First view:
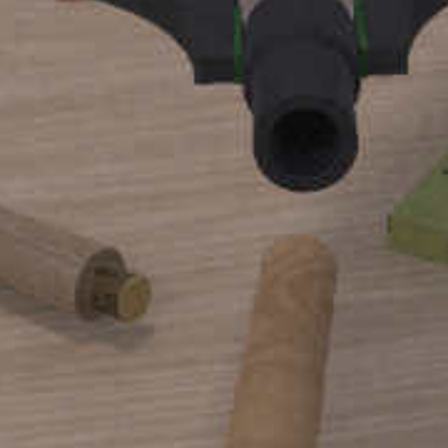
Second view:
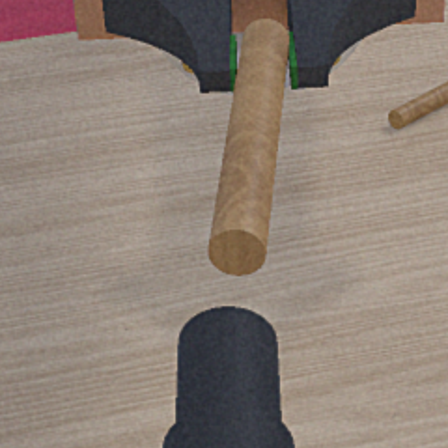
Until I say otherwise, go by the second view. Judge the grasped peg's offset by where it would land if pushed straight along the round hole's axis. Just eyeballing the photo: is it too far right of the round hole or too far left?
It's too far right.
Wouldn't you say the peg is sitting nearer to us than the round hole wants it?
No
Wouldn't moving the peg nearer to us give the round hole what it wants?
Yes
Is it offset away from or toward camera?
Away
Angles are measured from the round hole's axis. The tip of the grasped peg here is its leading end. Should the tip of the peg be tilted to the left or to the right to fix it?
The tip should be tilted to the right.
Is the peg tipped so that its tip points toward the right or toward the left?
Its tip points toward the left.
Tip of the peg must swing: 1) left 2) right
2
